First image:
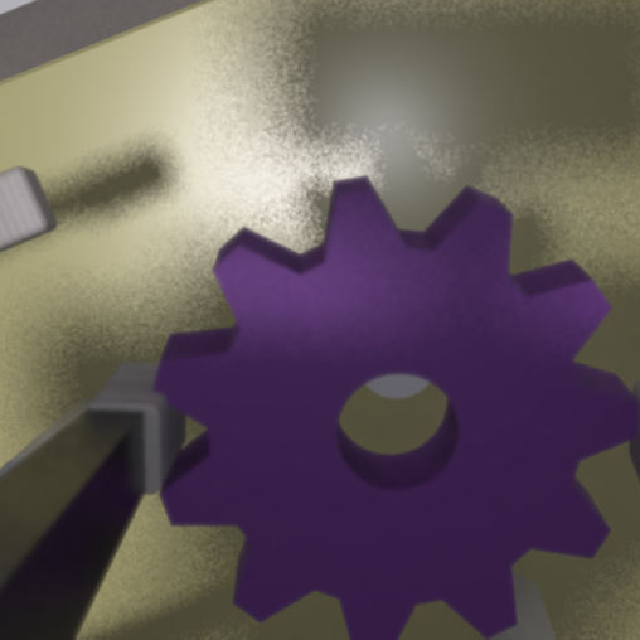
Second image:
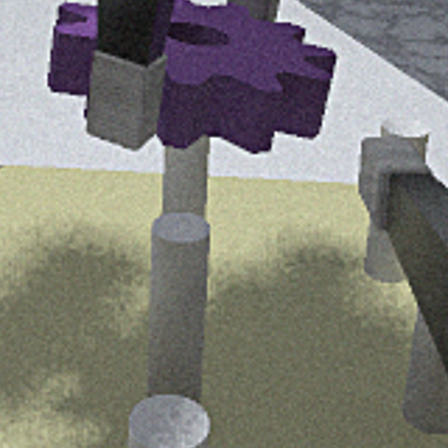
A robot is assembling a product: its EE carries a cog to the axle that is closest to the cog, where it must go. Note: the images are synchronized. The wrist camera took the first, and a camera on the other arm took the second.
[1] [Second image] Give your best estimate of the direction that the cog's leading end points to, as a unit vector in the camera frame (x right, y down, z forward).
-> [-0.15, 0.93, 0.34]
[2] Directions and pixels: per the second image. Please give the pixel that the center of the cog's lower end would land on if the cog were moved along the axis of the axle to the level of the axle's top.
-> (180, 229)
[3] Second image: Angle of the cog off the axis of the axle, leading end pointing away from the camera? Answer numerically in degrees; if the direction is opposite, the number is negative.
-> -1
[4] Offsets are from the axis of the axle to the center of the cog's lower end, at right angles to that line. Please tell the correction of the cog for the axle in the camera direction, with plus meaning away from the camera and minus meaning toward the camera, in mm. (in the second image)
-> +1.0 mm
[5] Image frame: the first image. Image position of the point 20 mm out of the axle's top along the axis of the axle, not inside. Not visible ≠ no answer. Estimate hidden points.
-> (398, 382)
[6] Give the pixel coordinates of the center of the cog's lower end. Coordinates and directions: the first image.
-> (391, 400)
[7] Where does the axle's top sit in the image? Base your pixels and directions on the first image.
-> (396, 356)
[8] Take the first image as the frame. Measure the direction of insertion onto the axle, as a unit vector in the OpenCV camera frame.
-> [-0.01, -0.11, 0.99]
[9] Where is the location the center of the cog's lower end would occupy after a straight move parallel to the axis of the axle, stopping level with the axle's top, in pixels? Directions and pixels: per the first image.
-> (389, 357)
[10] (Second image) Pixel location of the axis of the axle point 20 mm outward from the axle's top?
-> (185, 138)
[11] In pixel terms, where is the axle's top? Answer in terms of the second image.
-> (181, 226)
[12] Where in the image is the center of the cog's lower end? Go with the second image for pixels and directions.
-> (186, 90)
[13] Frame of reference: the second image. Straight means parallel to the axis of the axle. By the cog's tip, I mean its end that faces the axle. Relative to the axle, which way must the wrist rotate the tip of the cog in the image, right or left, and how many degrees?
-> Right, 7 degrees
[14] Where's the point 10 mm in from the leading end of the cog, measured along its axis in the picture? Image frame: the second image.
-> (194, 41)
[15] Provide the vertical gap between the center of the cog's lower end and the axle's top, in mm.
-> 30.7
